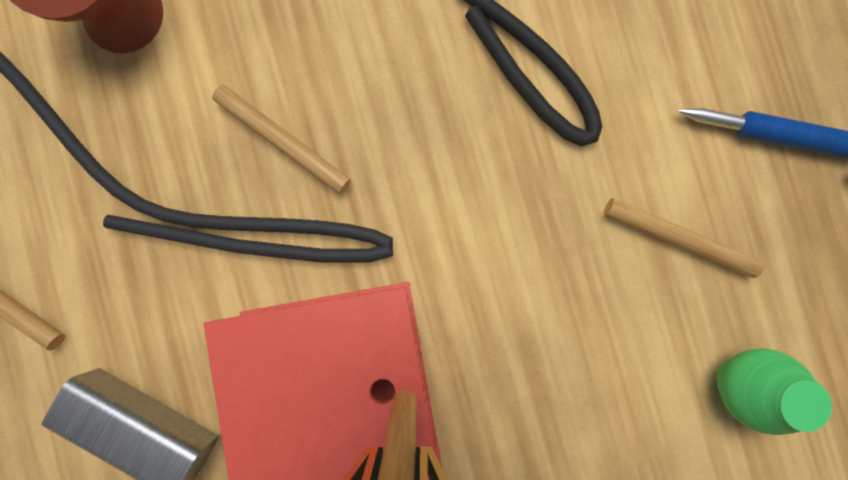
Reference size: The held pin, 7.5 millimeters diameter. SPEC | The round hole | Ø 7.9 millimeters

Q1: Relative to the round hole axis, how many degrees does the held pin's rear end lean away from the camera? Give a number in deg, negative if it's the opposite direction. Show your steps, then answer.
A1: If it were straight, the held pin would be seen about 17° from end-on
It's seen about 17° from end-on
Its rear end leans 17 - 17 = 0°
Answer: 0
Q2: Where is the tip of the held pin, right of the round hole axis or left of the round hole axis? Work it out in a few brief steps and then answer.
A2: Leading end at (405, 401), round hole at (382, 391)
Gap along the axis ≈ 2.1 mm
Pushed straight in, it lands at (405, 399)
Its miss has a component of 24.2 px right
Scale that way ≈ 3.12 px/mm
Offset = 24.2 / 3.12 = 7.8 mm
Answer: Right
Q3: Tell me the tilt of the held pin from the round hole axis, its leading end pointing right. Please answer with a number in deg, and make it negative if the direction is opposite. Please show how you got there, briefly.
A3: Leading end at (405, 401)
50 mm back along its center line: (397, 472)
If it were straight, that would be at (395, 472)
The difference has a component of 1.5 px right
At about 4.72 px/mm, that's 1.5 / 4.72 = 0.3 mm
Its rear end leans asin(0.3 / 50) = 0° that way
Answer: 0
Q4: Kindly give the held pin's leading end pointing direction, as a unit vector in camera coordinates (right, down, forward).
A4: [0.00, 0.04, 1.00]
